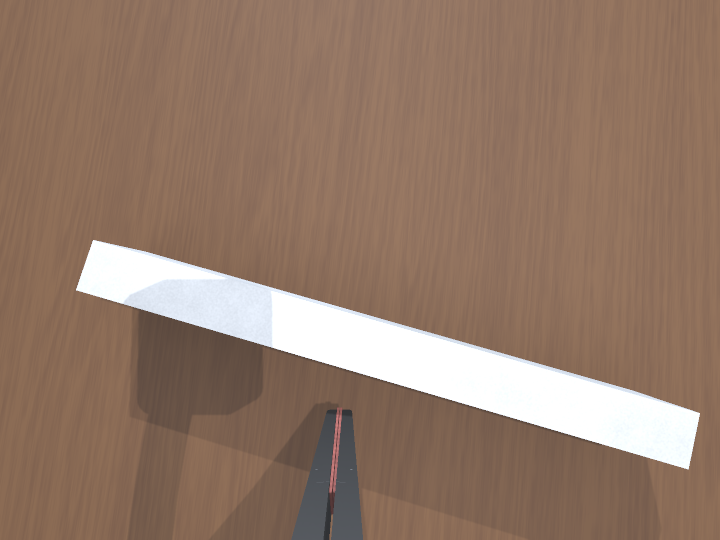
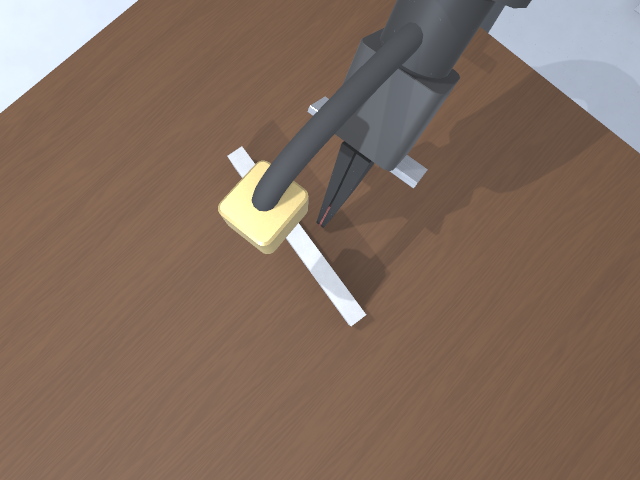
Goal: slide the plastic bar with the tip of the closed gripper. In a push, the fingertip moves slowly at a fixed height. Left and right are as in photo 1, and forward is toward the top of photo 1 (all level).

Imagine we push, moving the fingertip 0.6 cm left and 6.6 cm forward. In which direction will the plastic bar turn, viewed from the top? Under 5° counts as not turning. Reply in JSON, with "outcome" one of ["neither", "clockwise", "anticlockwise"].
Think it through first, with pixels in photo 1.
The push goes from [340, 417] to [323, 232].
In photo 1, it goes mostly up.
The center of mass is at [376, 344].
The push's line passes left of the center of mass.
Pushing up, left of the center of mass, turns it clockwise.
Answer: {"outcome": "clockwise"}

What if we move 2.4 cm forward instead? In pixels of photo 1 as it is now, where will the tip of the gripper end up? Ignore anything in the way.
[340, 350]

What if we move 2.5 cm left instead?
[269, 417]

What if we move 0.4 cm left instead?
[328, 417]

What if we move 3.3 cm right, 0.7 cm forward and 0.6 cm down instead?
[430, 393]
